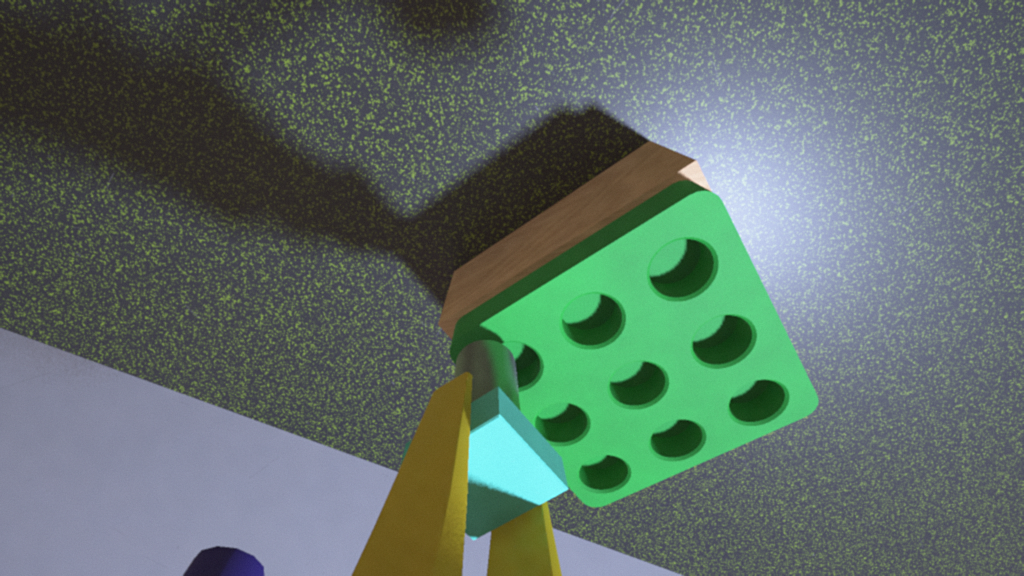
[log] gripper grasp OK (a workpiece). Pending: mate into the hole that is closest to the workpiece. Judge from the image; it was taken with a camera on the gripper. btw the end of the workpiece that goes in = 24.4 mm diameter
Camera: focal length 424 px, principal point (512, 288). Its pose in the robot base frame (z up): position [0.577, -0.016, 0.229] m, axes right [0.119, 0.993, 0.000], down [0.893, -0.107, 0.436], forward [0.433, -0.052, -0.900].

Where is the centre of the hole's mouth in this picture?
(512, 367)

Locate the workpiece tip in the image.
(485, 365)

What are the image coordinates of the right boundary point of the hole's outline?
(540, 368)

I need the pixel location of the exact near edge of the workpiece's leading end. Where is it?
(486, 339)

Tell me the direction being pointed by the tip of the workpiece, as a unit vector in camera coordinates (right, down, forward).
[-0.06, -0.40, 0.92]

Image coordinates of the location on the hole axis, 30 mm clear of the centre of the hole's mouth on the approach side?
(512, 417)

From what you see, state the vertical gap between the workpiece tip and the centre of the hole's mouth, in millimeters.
7.0

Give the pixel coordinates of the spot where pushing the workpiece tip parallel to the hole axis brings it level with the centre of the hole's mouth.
(486, 355)

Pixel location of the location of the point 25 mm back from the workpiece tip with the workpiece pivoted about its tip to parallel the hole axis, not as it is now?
(481, 407)

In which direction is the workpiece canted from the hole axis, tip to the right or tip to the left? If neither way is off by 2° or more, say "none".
Left

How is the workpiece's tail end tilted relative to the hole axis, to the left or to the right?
Right

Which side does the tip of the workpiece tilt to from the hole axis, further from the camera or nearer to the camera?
Further

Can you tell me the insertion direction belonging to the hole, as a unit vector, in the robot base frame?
[0.00, 0.00, -1.00]

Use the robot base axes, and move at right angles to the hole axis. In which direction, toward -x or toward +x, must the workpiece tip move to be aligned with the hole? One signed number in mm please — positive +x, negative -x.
7.5

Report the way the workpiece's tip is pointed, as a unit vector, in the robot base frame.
[0.04, -0.06, -1.00]

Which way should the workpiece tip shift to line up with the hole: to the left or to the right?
Right

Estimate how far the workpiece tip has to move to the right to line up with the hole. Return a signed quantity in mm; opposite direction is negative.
11.3

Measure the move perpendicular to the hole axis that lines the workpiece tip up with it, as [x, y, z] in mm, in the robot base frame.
[7.5, 10.2, 0.0]

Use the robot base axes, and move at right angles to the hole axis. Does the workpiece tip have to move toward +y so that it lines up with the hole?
Yes

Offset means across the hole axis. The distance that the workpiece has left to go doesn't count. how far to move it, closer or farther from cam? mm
farther, 5.7 mm

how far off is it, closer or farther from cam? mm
closer, 5.7 mm
